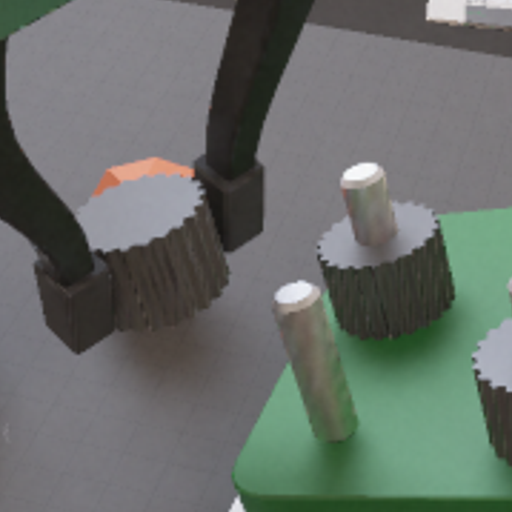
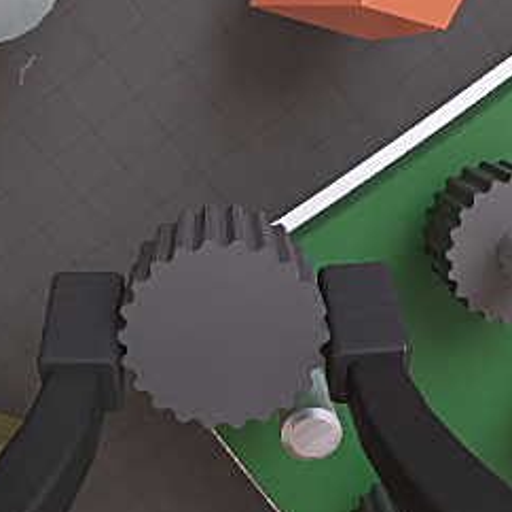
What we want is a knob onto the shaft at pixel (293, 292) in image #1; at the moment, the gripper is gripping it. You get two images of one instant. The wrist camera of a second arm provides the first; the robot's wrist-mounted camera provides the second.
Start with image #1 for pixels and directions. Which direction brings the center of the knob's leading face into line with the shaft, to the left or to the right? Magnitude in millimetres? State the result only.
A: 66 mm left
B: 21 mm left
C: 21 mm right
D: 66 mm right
C

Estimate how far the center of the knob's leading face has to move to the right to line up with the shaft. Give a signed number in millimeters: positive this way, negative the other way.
21

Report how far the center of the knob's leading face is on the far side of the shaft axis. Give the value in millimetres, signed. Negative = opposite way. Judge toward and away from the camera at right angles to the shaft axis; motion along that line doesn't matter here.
15
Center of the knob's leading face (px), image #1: [163, 291]
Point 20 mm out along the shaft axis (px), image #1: [260, 188]
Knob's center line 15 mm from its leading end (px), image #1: [137, 219]
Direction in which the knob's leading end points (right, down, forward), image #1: [0.26, 0.71, 0.65]
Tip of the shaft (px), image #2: [312, 437]
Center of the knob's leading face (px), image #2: [221, 291]
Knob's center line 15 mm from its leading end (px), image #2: [223, 332]
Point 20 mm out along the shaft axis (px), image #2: [330, 503]
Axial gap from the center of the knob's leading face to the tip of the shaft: 1 mm
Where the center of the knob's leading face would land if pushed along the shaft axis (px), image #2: [221, 289]
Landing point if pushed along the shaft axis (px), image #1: [165, 295]

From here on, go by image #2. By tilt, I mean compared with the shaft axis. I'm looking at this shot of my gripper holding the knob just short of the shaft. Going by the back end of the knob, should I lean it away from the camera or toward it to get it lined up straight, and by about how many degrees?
Toward the camera, 3°

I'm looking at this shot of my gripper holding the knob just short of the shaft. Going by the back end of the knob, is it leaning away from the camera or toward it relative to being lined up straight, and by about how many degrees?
Away from the camera, 3°
